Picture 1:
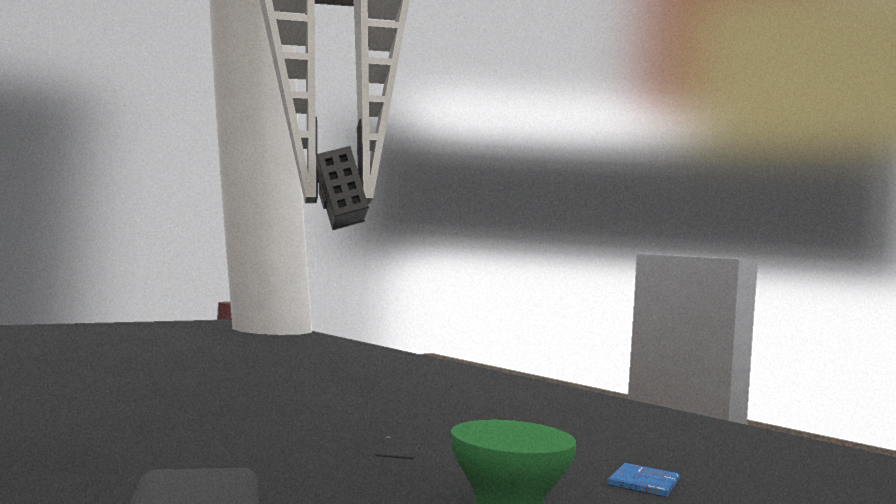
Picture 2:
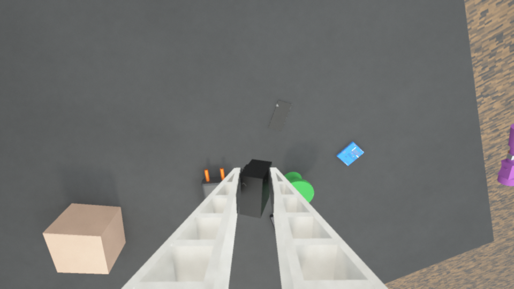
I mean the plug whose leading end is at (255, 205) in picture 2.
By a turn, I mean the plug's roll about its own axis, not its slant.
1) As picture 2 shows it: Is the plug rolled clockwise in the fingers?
Yes
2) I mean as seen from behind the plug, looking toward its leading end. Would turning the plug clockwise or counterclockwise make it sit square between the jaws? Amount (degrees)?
Counterclockwise, 15°
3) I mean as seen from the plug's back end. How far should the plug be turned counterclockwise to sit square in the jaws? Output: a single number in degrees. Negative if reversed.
15
